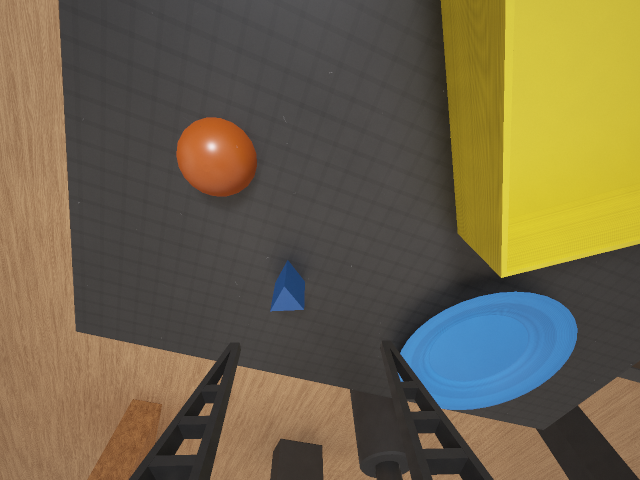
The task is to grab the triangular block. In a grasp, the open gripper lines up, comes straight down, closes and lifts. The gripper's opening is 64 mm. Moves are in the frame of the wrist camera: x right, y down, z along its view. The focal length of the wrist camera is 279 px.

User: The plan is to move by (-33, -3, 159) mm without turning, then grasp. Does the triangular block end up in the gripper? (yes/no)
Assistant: yes

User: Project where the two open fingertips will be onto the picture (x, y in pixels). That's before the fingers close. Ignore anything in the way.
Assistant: (252, 284) and (315, 284)

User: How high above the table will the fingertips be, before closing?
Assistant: 6 mm

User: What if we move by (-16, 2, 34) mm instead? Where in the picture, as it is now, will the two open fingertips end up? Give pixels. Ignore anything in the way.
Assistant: (228, 326) and (339, 325)

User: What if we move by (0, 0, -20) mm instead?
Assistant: (225, 365) and (391, 363)

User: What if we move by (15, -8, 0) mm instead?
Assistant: (273, 327) and (413, 326)

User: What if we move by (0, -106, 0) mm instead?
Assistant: (240, 113) and (380, 114)
